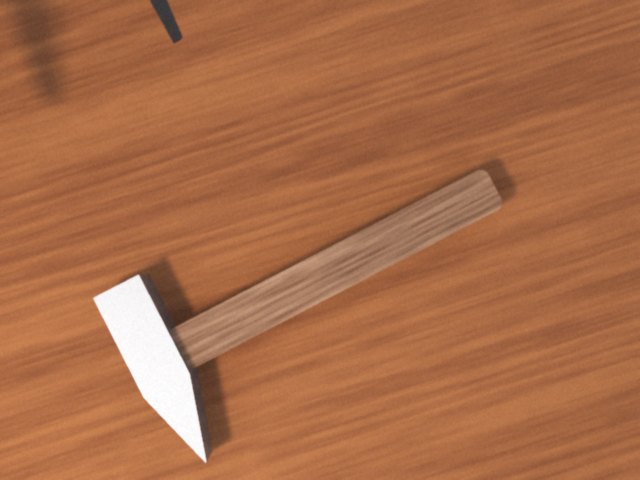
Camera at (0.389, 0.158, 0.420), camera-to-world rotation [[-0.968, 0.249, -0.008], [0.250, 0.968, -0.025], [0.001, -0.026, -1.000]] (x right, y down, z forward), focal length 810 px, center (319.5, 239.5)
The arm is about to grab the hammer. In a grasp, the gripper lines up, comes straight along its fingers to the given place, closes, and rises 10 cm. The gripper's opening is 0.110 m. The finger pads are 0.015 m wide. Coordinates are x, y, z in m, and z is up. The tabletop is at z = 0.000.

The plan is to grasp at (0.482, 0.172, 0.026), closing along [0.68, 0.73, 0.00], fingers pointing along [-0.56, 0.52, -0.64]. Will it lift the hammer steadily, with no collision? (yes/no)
no
